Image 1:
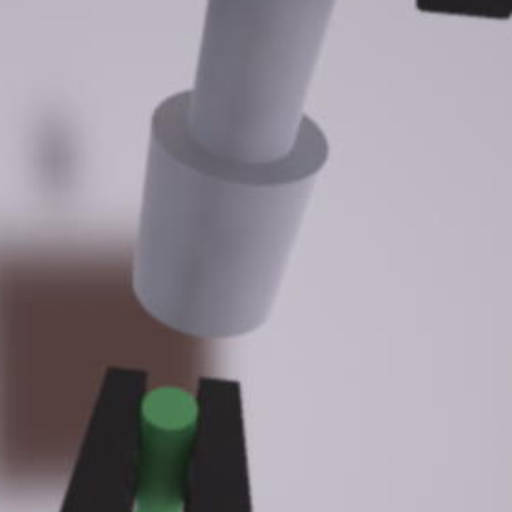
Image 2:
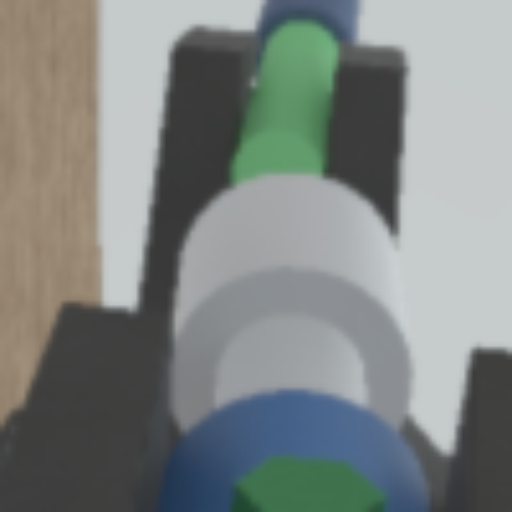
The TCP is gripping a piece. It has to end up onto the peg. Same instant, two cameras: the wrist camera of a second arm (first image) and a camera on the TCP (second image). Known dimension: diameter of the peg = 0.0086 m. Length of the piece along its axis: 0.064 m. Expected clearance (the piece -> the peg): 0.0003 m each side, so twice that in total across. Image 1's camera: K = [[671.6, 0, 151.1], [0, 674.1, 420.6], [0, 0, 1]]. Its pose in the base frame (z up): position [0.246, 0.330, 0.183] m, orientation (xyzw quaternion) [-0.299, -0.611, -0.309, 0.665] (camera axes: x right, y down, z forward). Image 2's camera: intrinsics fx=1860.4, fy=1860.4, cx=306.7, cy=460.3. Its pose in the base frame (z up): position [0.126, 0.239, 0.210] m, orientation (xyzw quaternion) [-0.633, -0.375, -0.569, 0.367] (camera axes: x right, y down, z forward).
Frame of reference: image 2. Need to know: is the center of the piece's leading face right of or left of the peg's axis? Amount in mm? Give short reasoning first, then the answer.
Leading end at (289, 275), peg at (277, 173)
Gap along the axis ≈ 24.4 mm
Pushed straight on, it lands at (304, 182)
Its miss has a component of 28.1 px right
Scale that way ≈ 10.54 px/mm
Offset = 28.1 / 10.54 = 2.7 mm
Answer: Right, 2.7 mm
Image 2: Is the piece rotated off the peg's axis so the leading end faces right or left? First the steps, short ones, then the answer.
Leading end at (289, 275)
30 mm back along its center line: (291, 442)
If it were straight, that would be at (263, 431)
The difference has a component of 28.9 px right
At about 14.48 px/mm, that's 28.9 / 14.48 = 2.0 mm
Its rear end leans asin(2.0 / 30) = 4° that way, so its leading end points left
Answer: Left
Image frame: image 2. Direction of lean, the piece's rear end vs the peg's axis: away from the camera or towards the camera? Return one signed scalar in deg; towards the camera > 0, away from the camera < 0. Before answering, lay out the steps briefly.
If it were straight, the piece would be seen about 21° from end-on
It's seen about 23° from end-on
Its rear end leans 23 - 21 = 2° away from the camera, so its leading end points towards the camera
Answer: -2
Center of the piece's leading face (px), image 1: (204, 287)
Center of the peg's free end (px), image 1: (169, 407)
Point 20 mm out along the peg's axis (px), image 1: (181, 308)
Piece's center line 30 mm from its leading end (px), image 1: (263, 31)
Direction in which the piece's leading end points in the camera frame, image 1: [-0.11, 0.61, 0.79]
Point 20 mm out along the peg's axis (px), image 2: (262, 246)
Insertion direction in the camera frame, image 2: [0.05, -0.45, 0.89]
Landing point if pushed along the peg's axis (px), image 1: (186, 412)
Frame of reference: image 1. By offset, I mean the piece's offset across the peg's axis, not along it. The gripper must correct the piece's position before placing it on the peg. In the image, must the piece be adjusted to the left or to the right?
To the left
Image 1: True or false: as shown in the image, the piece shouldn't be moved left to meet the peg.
False
